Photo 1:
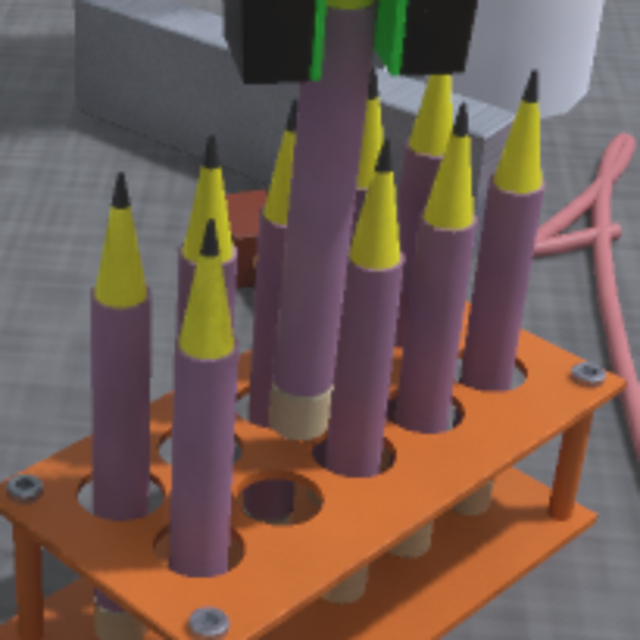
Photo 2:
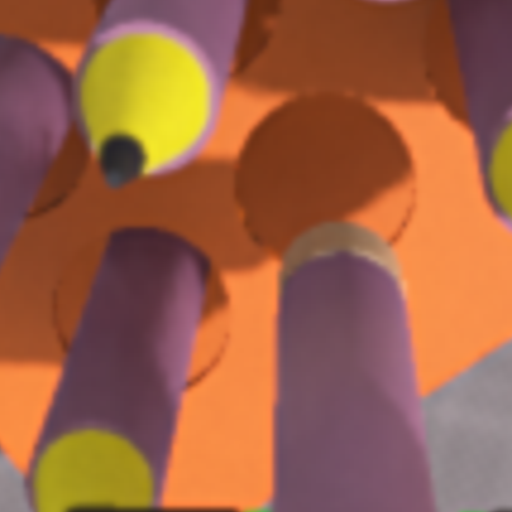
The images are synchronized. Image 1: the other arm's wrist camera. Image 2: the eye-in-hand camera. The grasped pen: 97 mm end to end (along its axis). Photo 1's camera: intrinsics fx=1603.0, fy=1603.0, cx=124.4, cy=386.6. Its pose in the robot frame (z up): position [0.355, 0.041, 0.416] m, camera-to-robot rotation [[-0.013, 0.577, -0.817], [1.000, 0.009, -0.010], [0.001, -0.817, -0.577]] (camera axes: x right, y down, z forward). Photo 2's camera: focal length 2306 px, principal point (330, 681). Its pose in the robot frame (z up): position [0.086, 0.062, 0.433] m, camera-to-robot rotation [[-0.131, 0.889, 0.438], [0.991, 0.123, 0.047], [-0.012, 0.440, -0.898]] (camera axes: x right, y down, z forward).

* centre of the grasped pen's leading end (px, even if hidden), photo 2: (339, 280)
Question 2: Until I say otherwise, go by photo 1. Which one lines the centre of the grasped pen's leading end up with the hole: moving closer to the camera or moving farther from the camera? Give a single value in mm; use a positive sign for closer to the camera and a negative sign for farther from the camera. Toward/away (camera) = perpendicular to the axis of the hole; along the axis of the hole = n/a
-2.7
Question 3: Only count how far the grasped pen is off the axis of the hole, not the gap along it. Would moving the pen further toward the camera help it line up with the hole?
No
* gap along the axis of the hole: 17.6 mm
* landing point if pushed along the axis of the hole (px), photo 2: (341, 221)
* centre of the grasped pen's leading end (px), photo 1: (297, 426)
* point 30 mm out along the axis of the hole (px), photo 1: (289, 356)
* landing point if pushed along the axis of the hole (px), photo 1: (290, 508)
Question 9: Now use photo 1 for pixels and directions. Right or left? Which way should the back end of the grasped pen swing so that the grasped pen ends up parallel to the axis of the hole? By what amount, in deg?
left, 1°
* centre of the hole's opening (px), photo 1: (279, 497)
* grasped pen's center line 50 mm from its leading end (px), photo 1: (326, 158)
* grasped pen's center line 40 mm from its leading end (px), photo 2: (350, 458)
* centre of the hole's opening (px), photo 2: (324, 185)
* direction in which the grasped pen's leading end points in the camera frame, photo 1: [-0.03, 0.82, 0.57]
